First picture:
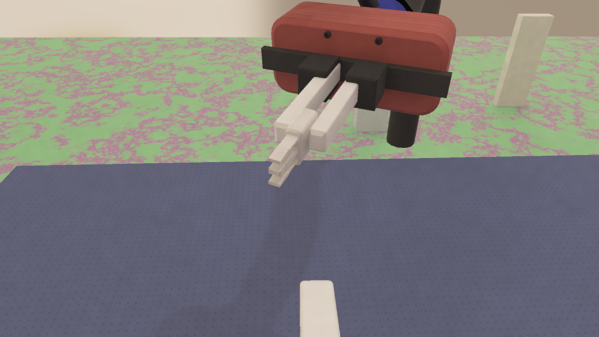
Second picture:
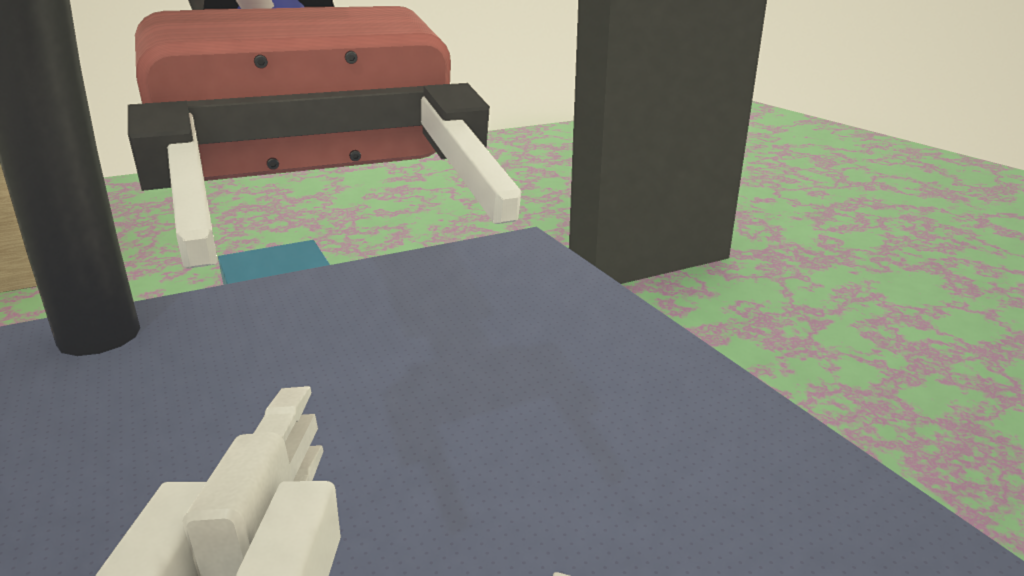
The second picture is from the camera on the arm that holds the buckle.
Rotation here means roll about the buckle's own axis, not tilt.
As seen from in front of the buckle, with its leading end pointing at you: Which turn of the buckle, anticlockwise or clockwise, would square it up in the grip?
anticlockwise
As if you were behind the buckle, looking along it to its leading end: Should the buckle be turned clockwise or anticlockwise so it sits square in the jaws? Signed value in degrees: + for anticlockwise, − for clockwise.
-5
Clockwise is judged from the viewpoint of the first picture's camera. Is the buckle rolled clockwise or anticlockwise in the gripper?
clockwise
